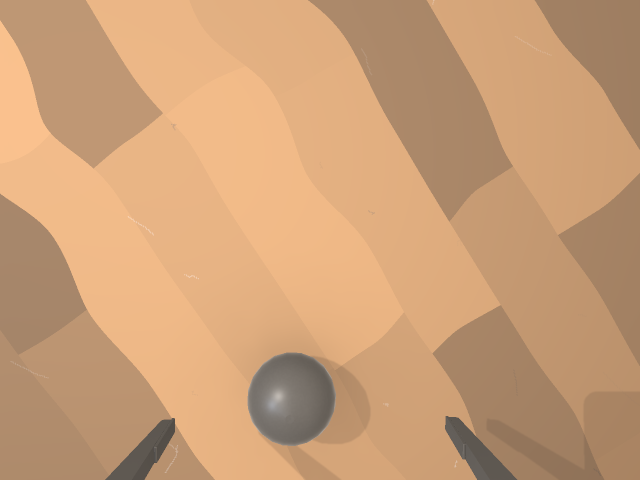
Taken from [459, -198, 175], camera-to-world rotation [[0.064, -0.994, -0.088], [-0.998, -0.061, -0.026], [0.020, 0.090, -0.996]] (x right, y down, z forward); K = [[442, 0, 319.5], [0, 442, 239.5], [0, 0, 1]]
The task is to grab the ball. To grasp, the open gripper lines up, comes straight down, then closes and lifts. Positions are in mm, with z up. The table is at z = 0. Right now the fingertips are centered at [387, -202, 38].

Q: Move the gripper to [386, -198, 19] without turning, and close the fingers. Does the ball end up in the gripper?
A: Yes.

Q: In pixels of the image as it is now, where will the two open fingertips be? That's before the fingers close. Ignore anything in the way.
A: [177, 401] and [416, 399]

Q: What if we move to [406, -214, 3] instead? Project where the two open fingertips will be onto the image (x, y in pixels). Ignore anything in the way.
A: [231, 334] and [450, 333]

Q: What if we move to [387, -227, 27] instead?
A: [257, 412] and [505, 410]
